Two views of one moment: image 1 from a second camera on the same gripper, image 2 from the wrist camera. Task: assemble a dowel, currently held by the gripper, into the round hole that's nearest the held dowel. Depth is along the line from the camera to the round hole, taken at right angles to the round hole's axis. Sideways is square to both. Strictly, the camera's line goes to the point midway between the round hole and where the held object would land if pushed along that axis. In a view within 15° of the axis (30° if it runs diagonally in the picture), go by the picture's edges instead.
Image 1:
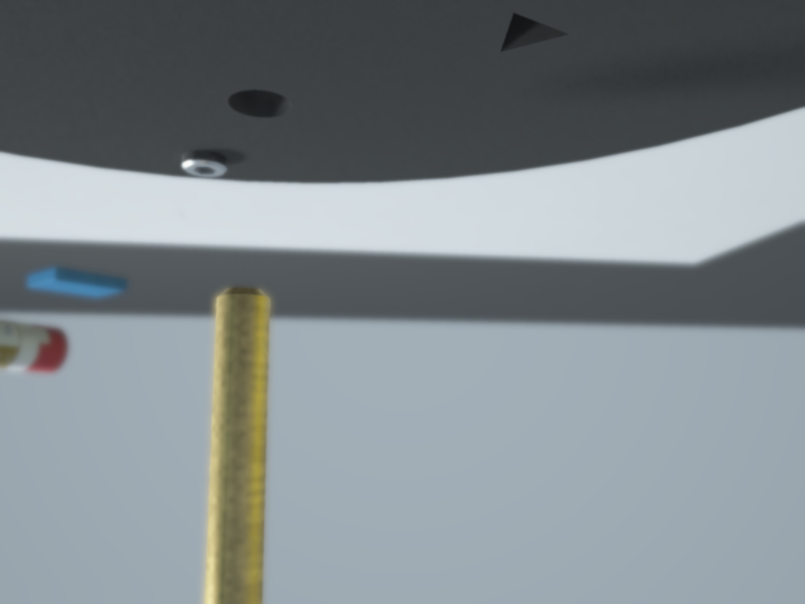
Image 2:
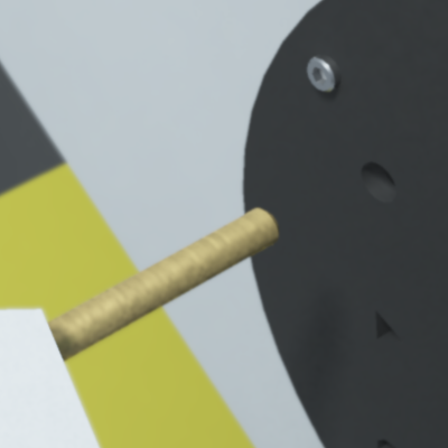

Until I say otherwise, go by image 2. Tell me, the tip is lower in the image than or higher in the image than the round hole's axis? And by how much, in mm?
2 mm higher
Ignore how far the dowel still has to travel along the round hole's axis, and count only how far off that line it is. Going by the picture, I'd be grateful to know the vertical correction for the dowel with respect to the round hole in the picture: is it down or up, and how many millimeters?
Down, 2 mm
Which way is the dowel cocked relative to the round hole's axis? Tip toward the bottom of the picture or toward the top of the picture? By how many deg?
0.1° down
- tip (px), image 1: (244, 290)
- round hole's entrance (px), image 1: (260, 104)
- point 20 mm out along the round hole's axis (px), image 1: (254, 314)
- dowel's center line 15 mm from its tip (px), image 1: (238, 456)
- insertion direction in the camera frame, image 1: [-0.01, -0.98, 0.17]
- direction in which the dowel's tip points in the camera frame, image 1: [-0.01, -0.98, 0.17]
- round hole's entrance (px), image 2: (378, 182)
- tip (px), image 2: (269, 223)
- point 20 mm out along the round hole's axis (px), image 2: (261, 248)
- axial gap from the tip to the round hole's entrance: 17 mm
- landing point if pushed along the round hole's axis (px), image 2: (371, 166)
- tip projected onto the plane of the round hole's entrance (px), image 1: (249, 112)
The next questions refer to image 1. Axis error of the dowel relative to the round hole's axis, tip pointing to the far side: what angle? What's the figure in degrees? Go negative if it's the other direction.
-0.1
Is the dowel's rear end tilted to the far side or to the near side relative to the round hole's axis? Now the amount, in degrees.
0.1° to the far side
